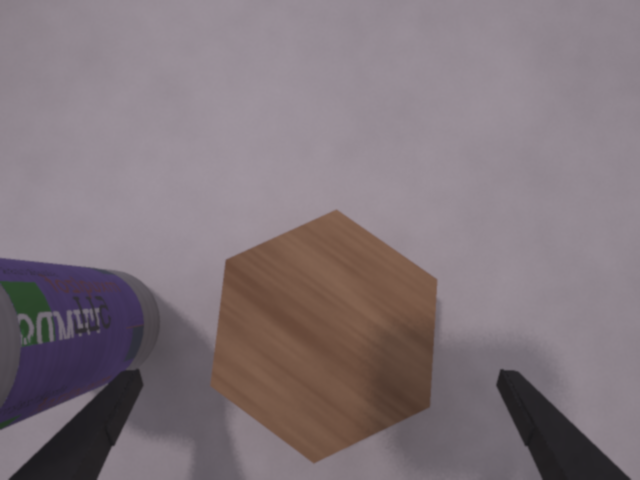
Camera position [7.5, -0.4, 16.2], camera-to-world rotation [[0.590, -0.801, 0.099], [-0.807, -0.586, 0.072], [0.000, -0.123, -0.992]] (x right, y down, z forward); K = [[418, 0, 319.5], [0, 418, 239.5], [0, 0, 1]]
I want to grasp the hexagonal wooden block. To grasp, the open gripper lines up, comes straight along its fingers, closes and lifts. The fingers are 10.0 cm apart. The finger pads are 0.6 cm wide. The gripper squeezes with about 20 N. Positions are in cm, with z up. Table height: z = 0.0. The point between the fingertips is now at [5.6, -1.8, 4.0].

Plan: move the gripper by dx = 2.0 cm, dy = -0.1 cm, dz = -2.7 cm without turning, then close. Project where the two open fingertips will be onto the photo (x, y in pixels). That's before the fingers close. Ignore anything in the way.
[212, 315] and [498, 315]

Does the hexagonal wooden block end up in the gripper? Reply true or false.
true
